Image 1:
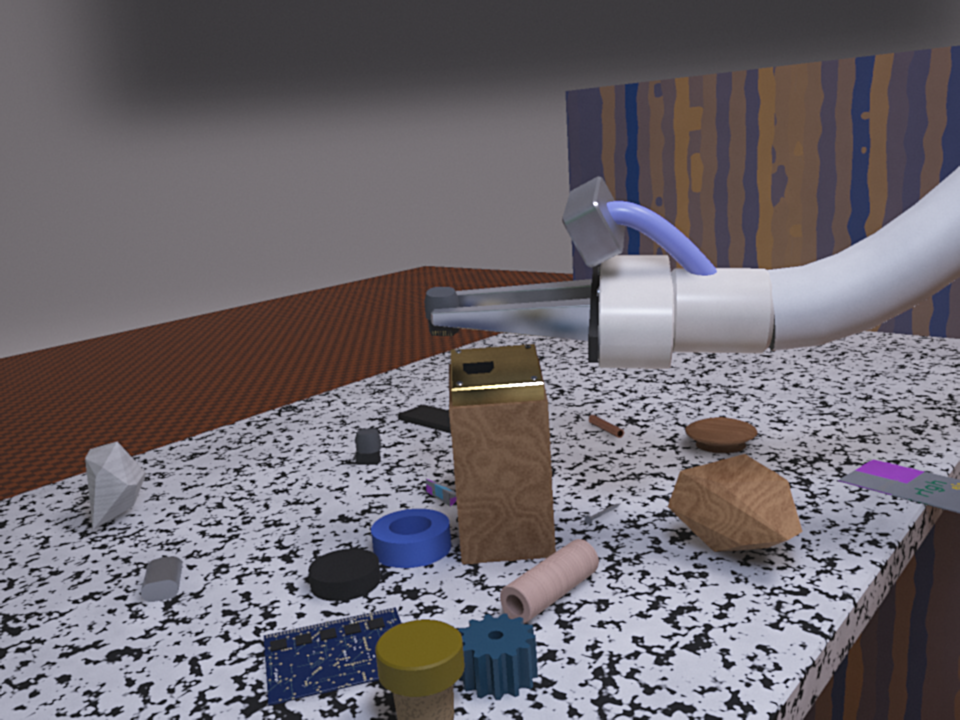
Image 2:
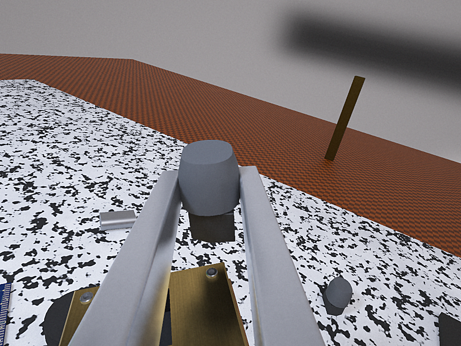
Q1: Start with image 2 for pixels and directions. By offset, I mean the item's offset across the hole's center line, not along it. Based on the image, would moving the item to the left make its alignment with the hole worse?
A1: No

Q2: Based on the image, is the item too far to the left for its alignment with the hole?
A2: No

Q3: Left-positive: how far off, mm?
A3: -27.0 mm

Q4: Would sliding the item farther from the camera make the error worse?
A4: Yes

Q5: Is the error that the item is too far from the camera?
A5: Yes

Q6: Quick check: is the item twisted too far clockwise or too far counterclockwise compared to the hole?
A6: clockwise

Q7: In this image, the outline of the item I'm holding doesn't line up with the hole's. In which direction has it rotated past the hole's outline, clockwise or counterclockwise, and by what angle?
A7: Clockwise, 11°.

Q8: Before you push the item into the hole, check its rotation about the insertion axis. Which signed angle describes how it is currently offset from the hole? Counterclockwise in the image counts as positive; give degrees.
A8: -11°
